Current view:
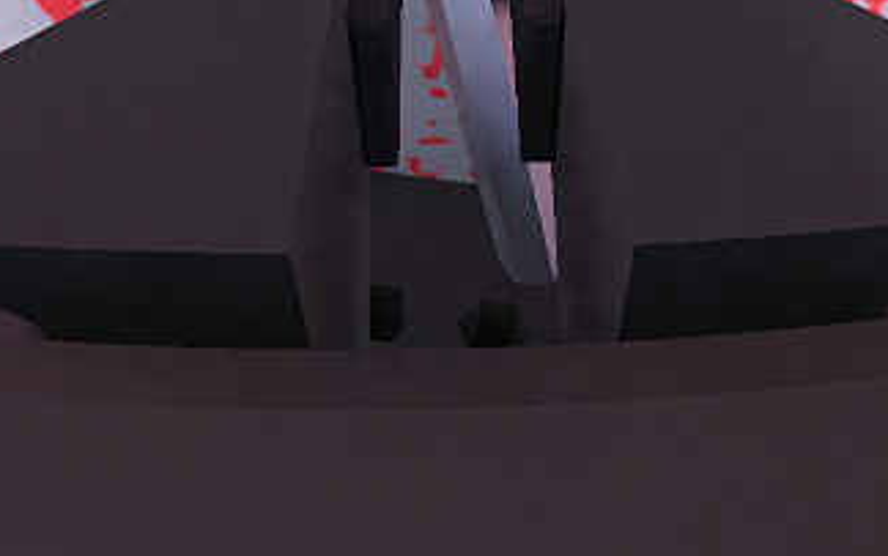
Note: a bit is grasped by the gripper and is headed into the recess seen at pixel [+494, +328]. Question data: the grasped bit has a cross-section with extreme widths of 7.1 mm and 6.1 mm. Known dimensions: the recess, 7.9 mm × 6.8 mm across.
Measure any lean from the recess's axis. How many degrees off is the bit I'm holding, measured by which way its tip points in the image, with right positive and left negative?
12°
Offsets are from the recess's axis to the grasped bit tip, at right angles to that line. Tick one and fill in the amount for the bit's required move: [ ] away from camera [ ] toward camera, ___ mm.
Toward camera, 4.4 mm
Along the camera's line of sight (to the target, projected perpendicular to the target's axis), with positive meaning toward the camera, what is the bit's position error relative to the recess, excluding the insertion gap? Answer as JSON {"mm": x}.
{"mm": -4.4}
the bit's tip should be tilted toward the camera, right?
yes
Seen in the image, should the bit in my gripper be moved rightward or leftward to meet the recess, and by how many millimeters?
Leftward, 3.2 mm
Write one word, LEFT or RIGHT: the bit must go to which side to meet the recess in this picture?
LEFT
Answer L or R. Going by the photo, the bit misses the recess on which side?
R
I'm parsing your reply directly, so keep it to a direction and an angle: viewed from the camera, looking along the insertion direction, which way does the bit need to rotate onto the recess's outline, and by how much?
clockwise 9°
